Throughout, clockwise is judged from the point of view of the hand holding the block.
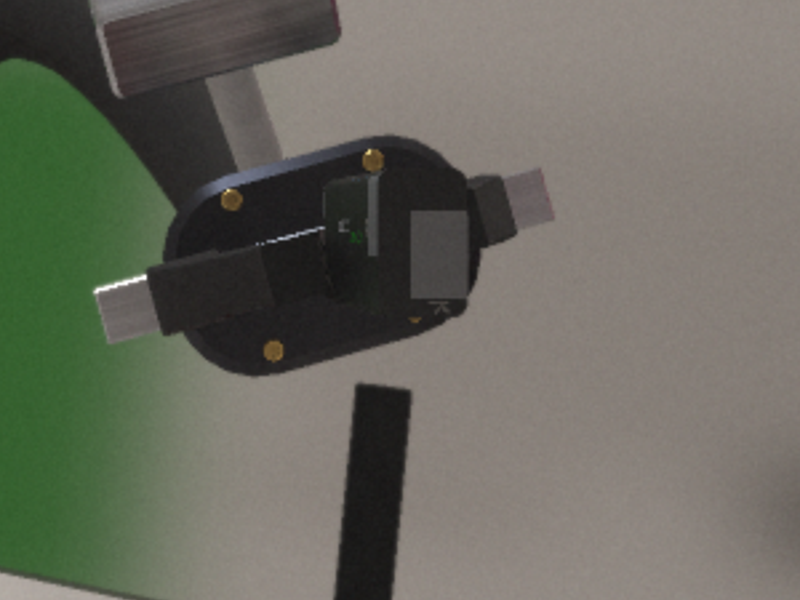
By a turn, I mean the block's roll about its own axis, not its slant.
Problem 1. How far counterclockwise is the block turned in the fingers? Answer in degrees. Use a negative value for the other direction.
15.1
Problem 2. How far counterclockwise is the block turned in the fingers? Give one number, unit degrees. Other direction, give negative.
15.1
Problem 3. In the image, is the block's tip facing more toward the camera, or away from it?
Toward
